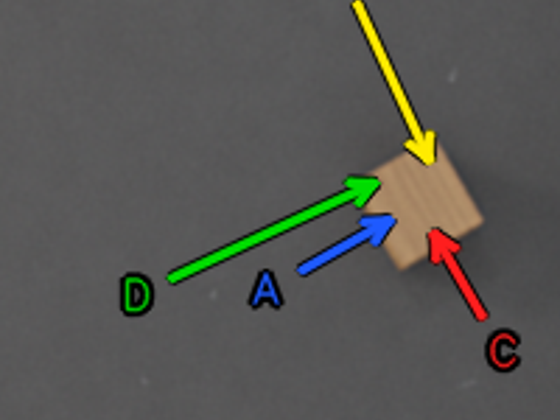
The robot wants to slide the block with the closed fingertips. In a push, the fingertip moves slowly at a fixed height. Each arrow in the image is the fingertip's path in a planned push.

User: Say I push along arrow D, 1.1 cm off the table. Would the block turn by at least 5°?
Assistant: Yes
